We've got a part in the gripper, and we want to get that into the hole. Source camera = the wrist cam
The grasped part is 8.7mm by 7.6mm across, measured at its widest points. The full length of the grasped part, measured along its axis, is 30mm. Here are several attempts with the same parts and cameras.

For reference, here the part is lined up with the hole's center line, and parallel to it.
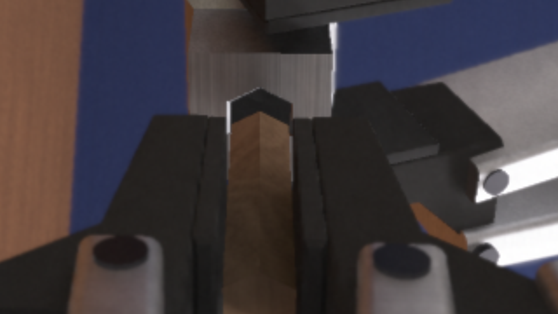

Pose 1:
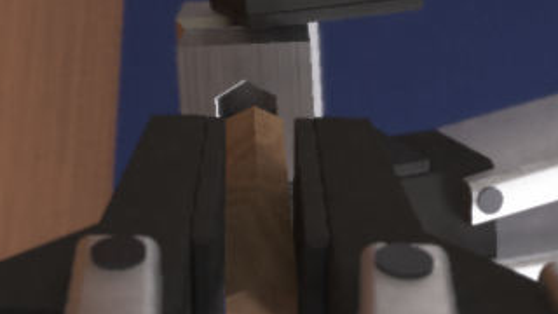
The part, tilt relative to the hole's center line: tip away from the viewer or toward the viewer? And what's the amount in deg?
Toward, 20°
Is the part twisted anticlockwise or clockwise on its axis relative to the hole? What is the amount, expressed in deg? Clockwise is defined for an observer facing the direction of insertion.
Clockwise, 3°
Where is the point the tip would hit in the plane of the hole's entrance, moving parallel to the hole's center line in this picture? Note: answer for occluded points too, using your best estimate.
[256, 107]

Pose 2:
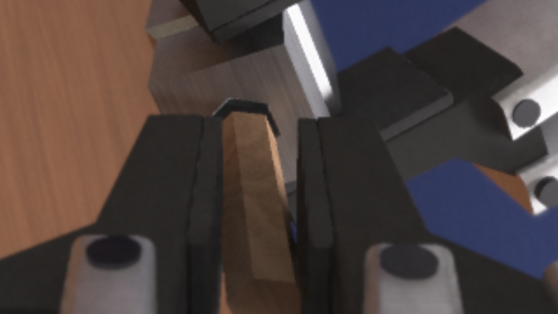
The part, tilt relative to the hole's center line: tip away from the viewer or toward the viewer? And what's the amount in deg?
Toward, 1°
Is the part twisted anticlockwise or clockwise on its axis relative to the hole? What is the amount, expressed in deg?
Clockwise, 1°
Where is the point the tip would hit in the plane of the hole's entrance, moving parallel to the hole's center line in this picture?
[243, 129]

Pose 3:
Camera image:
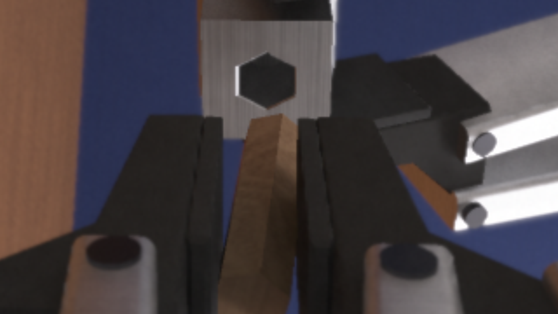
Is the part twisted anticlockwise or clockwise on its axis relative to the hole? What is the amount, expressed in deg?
Clockwise, 13°
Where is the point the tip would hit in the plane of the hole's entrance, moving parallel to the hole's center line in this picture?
[273, 73]

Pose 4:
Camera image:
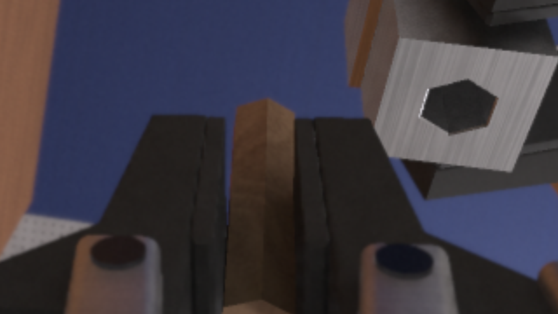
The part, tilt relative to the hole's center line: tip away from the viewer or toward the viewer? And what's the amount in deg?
0°
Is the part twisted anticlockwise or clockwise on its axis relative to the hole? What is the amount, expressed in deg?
Anticlockwise, 1°
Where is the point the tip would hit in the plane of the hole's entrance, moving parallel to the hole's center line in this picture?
[263, 120]

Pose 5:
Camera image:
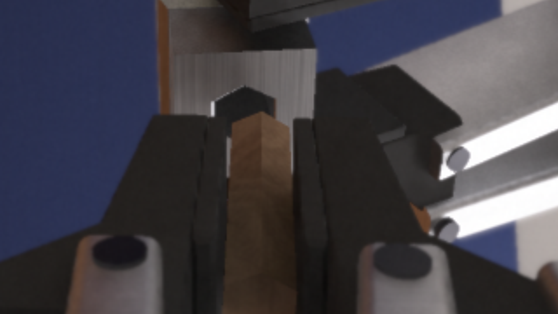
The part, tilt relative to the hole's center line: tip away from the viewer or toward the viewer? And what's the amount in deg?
Away, 3°
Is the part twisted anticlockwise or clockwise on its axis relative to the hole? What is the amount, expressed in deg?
Clockwise, 3°
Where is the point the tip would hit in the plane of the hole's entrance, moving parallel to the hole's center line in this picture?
[254, 114]

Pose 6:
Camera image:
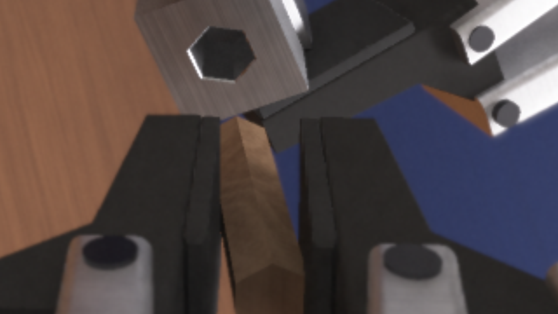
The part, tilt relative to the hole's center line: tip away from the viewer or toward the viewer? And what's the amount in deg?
Away, 3°
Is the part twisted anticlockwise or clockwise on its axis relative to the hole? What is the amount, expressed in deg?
Clockwise, 22°
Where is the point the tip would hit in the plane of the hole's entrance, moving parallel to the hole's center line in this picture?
[235, 83]

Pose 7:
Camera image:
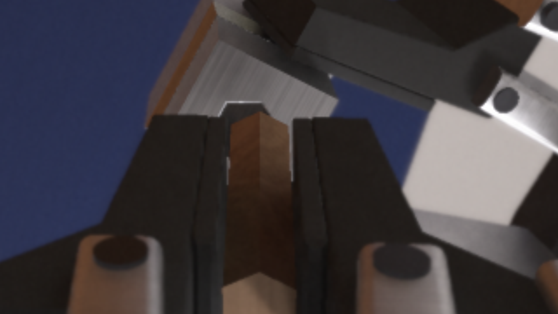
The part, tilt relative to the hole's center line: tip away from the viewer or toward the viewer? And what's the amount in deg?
Toward, 12°
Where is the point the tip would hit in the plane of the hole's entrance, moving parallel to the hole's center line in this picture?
[255, 111]
